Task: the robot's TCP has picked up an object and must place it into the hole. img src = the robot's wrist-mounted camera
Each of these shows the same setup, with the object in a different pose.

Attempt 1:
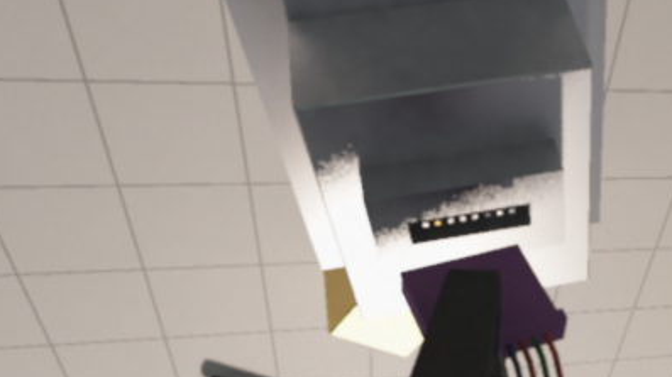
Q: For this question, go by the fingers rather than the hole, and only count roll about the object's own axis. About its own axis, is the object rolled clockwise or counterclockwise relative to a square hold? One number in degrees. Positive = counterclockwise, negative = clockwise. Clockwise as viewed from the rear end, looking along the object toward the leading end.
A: -8
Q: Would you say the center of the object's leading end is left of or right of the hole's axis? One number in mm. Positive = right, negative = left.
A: -3
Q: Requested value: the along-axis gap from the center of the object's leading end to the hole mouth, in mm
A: 8 mm

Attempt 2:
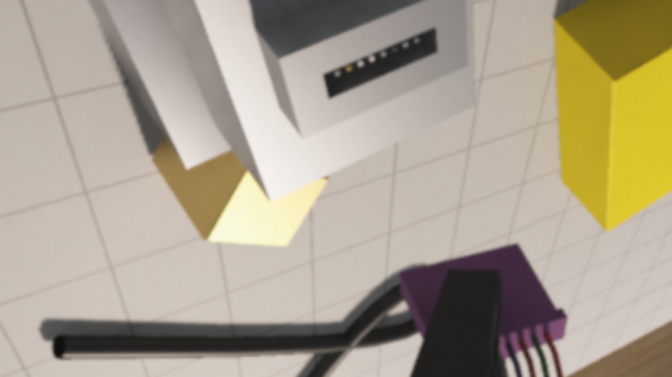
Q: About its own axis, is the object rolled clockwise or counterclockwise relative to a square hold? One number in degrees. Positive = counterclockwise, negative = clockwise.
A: -7
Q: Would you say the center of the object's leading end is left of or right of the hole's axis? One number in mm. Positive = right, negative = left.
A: -11
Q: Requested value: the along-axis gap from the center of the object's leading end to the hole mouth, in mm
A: 31 mm

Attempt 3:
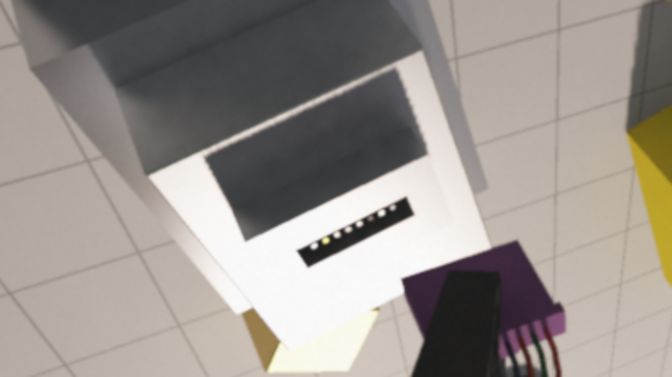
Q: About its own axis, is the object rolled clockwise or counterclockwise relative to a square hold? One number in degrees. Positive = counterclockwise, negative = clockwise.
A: 0
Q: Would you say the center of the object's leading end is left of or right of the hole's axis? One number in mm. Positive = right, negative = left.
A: 11
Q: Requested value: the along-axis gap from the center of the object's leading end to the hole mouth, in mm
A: 16 mm

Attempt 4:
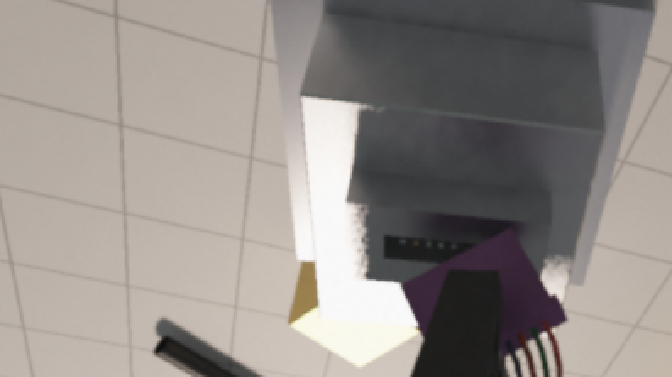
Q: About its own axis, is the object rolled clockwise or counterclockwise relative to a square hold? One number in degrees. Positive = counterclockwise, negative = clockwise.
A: 13
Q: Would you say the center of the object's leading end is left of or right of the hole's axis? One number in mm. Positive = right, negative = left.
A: 2
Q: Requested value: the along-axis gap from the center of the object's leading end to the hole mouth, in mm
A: 4 mm

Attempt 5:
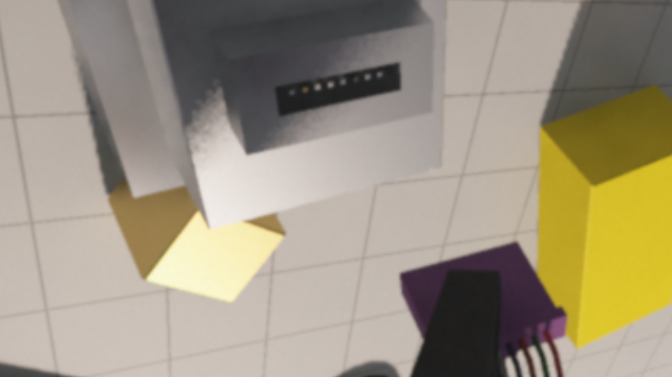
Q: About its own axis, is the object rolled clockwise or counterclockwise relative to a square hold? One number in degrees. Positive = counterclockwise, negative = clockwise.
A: -5
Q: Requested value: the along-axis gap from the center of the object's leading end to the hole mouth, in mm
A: 28 mm

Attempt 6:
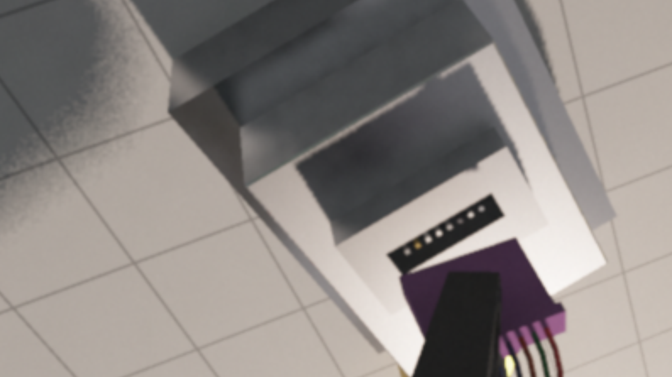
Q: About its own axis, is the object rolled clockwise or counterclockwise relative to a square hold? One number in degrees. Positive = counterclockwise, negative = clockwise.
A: 0
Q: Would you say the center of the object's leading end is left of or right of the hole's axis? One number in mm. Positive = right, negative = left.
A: 0
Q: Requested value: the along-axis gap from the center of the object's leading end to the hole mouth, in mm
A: 9 mm

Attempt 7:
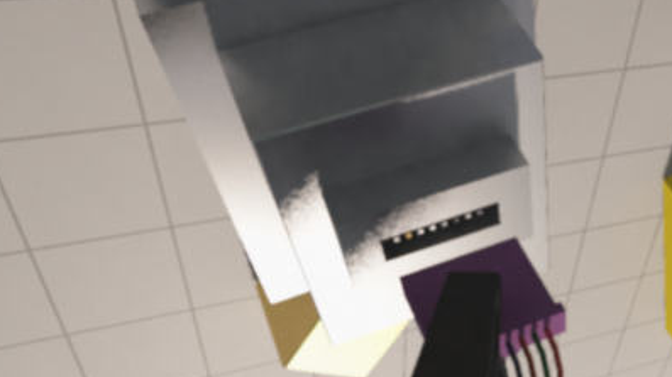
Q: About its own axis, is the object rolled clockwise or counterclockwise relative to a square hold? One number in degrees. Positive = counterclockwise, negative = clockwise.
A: 0
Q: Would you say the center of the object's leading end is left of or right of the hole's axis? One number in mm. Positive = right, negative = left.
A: 0
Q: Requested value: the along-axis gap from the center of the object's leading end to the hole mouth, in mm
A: 7 mm

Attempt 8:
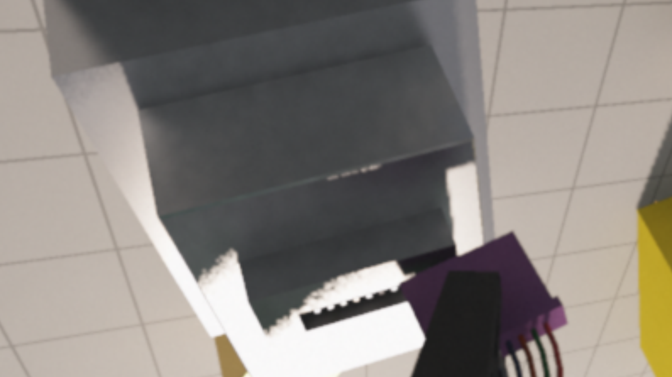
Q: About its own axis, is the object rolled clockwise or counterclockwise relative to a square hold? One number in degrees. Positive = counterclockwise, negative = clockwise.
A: 8
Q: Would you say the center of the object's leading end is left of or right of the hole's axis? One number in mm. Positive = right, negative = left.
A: 16
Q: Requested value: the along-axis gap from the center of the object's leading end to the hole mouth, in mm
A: 1 mm
